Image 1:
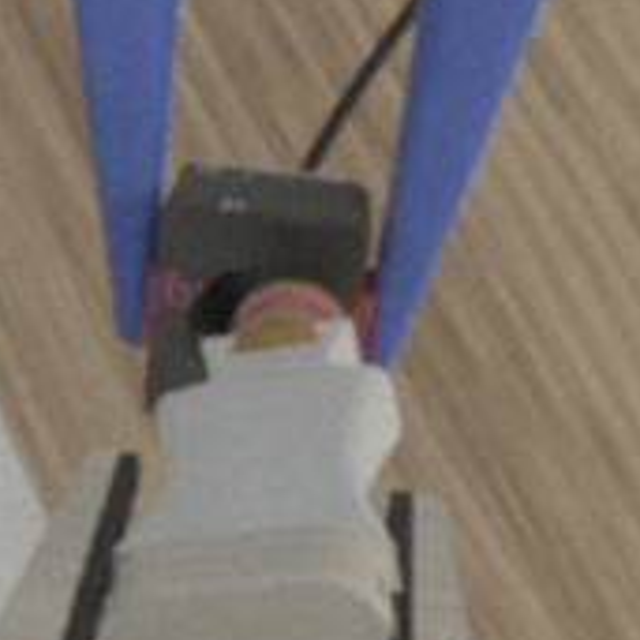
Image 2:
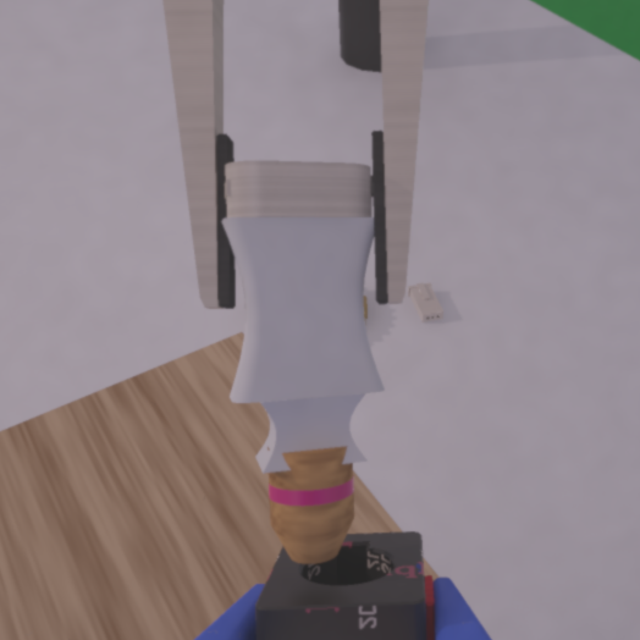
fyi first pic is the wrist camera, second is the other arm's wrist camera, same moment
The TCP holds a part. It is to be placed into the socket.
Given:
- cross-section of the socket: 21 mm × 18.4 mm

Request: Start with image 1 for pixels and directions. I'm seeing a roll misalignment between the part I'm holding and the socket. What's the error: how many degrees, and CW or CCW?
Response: 18° CCW
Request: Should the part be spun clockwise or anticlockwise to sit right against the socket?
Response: clockwise
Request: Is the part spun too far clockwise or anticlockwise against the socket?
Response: anticlockwise
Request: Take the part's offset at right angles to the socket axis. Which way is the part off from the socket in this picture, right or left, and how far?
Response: Right, 5.6 mm
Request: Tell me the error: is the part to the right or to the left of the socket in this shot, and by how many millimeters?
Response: To the right, 5.6 millimeters
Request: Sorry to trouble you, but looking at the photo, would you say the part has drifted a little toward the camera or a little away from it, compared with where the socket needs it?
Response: toward
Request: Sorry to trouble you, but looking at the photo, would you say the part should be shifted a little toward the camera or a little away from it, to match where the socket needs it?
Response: away
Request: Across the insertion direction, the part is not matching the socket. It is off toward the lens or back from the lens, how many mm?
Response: Toward the lens, 5.6 mm.
